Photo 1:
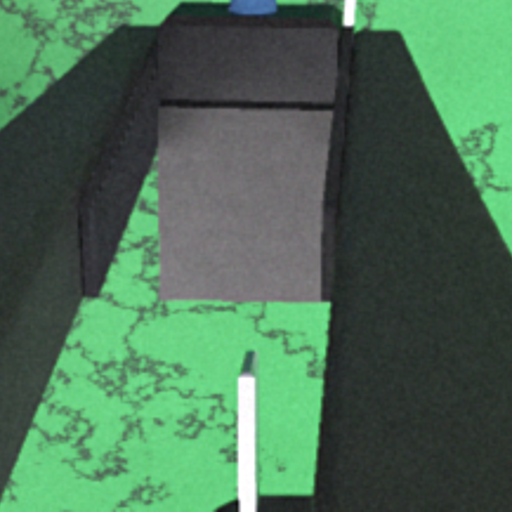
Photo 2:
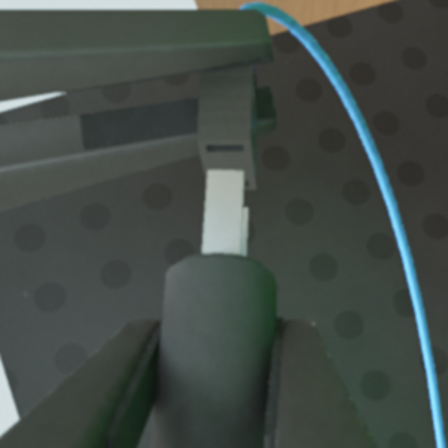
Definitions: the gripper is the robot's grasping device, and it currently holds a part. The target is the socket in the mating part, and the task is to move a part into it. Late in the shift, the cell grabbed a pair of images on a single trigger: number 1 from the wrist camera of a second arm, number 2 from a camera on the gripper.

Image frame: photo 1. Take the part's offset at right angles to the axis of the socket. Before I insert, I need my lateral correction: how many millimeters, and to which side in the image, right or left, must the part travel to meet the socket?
6 mm, left
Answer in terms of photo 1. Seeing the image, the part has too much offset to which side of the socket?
The right
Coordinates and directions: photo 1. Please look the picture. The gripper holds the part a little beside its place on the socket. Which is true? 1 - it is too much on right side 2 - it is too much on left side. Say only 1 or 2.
1
